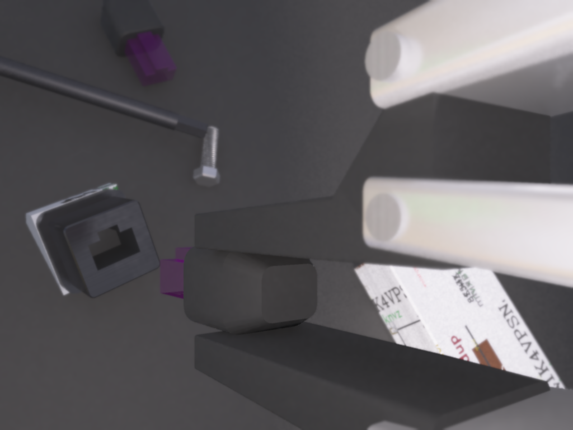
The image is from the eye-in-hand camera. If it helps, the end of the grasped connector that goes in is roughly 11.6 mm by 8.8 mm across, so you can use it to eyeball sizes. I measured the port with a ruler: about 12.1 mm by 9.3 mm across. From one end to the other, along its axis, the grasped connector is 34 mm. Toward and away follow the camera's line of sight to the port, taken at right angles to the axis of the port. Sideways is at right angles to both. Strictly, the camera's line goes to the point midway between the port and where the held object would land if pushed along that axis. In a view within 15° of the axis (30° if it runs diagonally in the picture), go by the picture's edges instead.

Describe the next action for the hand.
Swing the grasped connector's tail end 5° down in the image, pivoting on its tip. Twist it 22° counterclockwise, as seen from its tail end. Move the grasped connector 0.6 mm down in the image. Then push it straight in.
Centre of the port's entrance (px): [114, 248]
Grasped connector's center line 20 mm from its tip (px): [239, 283]
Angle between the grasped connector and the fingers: 0°
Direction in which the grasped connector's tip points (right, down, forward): [-0.61, 0.00, 0.79]
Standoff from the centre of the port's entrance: 40.6 mm
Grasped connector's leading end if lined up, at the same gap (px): [183, 276]
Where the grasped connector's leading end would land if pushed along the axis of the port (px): [117, 247]
